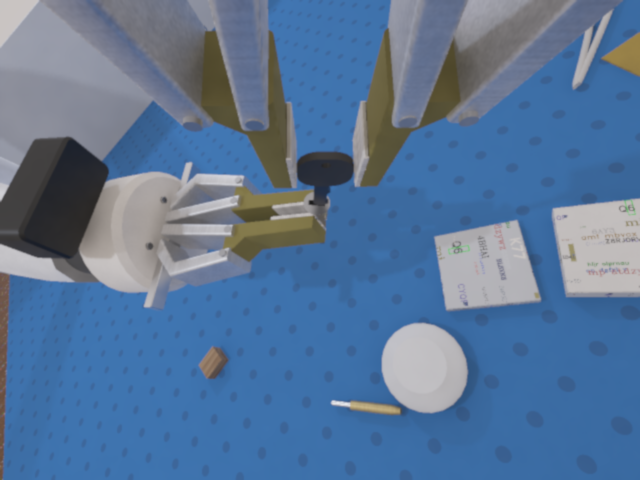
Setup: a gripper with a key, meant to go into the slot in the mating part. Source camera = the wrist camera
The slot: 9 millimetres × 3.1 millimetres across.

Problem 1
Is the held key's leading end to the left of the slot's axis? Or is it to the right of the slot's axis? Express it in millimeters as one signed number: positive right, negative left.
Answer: 2.2
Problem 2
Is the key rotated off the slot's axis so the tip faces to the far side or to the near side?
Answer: far side
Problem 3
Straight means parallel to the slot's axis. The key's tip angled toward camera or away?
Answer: away
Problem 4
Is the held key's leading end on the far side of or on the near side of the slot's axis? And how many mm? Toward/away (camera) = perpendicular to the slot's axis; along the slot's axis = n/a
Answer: 1.2 mm to the near side
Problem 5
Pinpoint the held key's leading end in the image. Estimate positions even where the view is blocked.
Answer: [320, 203]
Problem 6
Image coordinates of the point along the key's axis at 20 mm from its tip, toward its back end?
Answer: [323, 186]
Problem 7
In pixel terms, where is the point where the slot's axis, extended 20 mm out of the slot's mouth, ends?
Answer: [317, 182]
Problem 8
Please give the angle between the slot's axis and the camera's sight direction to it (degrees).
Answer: 30
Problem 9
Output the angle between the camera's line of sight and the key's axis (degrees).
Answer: 23
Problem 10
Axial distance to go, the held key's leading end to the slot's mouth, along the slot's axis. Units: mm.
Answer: 2.0 mm
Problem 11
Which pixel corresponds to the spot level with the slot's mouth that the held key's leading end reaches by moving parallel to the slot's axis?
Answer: [320, 205]
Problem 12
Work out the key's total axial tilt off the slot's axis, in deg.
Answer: 7
